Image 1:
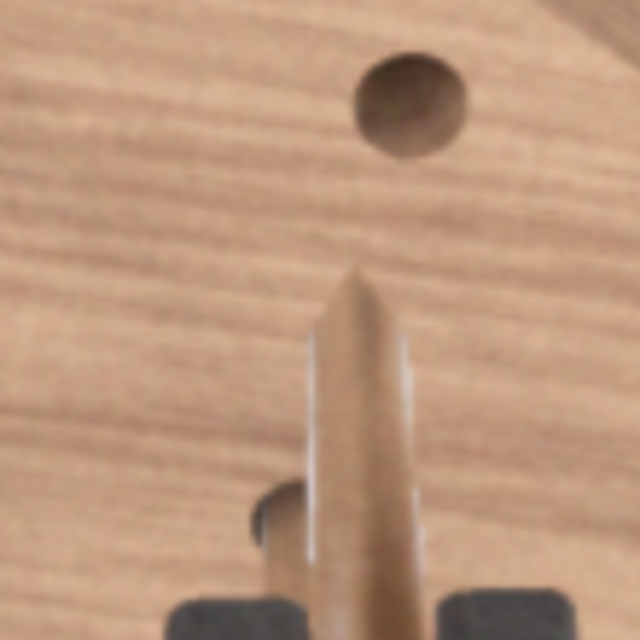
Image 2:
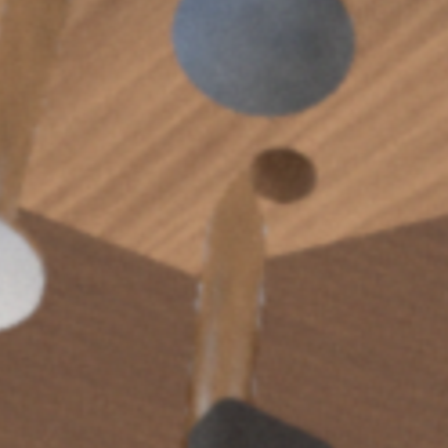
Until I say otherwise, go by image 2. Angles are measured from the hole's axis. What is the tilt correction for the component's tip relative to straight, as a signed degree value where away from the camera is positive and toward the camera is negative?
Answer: -2°
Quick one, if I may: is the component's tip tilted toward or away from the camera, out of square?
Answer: Away
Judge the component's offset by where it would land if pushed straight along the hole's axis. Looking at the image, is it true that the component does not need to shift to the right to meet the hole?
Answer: No
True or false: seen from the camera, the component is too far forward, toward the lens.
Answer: True
